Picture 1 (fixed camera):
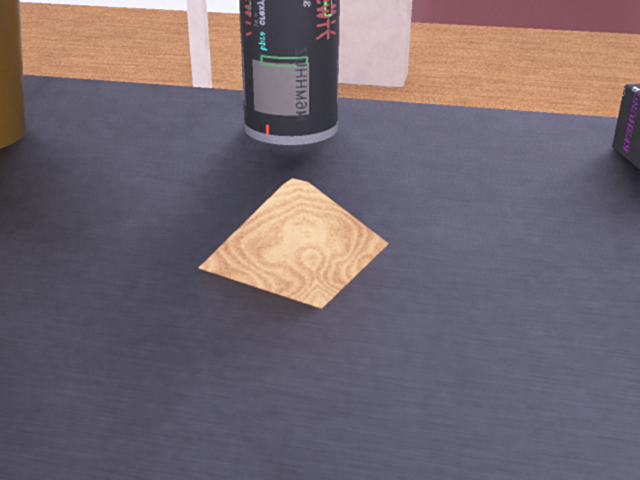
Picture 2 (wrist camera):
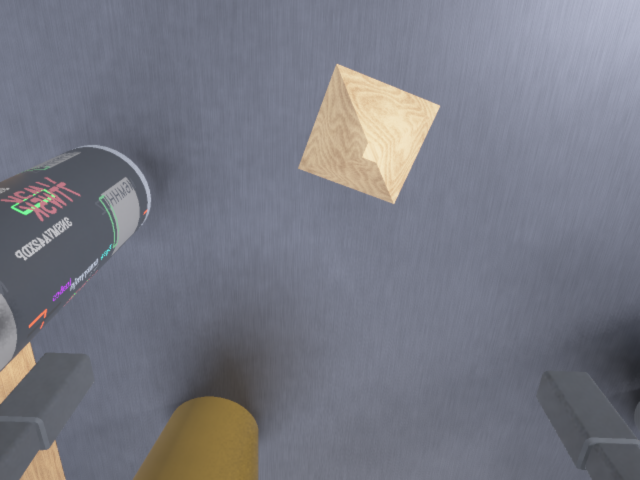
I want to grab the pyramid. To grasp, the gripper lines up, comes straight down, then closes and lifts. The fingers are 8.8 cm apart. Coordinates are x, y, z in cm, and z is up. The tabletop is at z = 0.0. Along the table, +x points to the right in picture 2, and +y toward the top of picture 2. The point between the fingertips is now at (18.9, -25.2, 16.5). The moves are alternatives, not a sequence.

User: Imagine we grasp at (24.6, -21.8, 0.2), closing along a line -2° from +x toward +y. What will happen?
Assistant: A finger hits the pyramid on the way in.

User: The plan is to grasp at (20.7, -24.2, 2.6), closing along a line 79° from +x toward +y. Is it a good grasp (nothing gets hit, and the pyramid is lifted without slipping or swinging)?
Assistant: No
